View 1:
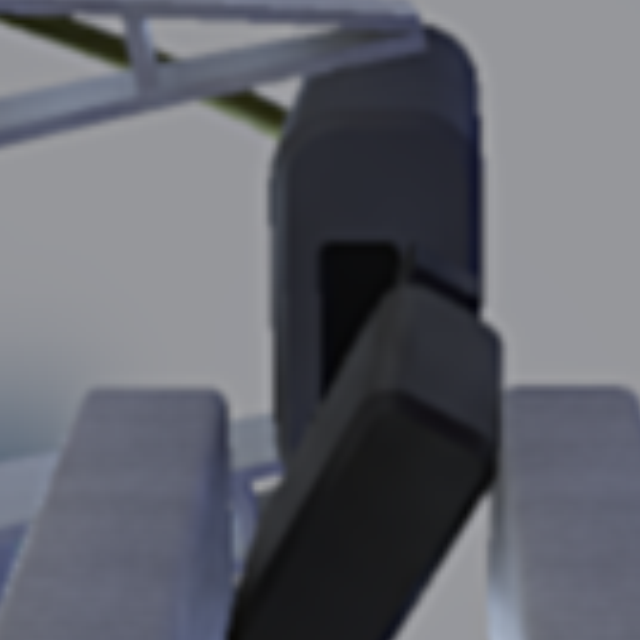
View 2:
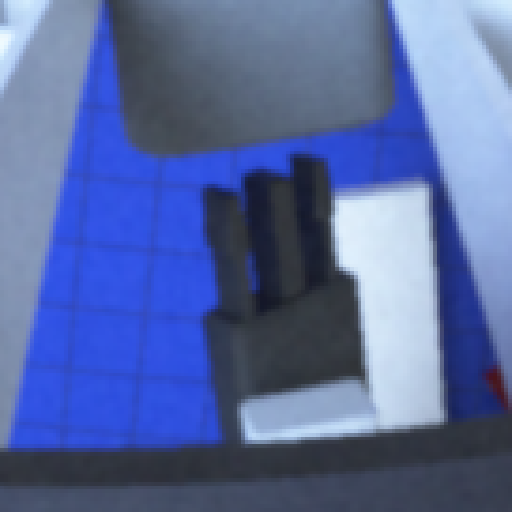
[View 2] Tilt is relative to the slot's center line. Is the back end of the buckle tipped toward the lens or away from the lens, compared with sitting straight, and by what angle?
Toward the lens, 2°
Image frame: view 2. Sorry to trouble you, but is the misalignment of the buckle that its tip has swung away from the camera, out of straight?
Yes
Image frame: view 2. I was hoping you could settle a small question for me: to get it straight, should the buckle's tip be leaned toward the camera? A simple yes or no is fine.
Yes
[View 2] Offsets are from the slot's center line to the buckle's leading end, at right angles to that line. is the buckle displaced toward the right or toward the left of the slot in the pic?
toward the right
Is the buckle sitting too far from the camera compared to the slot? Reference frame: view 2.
Yes
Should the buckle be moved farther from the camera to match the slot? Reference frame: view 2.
No
